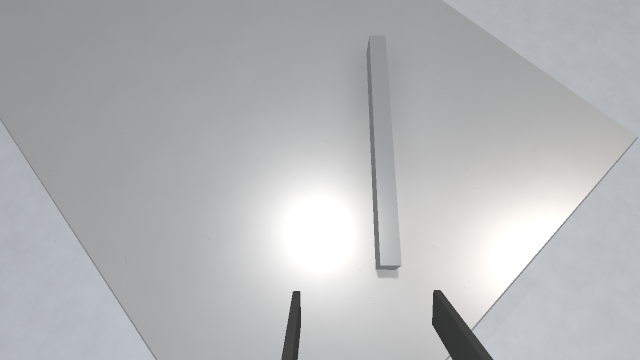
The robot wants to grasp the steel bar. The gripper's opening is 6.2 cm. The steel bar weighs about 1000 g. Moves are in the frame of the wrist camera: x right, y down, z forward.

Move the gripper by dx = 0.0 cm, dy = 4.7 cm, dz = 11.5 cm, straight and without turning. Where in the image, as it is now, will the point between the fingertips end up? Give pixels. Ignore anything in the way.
[347, 312]

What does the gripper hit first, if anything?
Nothing

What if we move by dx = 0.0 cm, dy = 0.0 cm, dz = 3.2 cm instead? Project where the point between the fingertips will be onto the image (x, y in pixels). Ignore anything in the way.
[358, 286]

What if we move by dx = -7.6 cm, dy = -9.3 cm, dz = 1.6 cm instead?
[216, 116]

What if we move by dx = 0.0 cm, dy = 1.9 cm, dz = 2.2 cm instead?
[360, 328]

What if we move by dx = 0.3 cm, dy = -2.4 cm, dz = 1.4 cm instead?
[369, 251]
